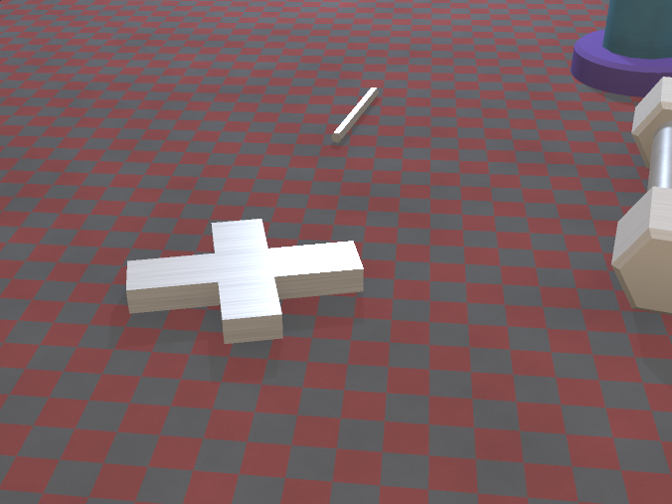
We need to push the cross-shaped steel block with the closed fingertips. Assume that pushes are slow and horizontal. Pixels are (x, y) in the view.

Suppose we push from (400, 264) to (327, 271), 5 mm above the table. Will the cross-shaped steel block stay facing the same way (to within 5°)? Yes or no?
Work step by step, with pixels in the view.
In the view, it goes mostly left.
The center of mass is at (244, 276).
The push's line passes through the center of mass.
Pushing left, through the center of mass, slides it with almost no turn.
Answer: Yes
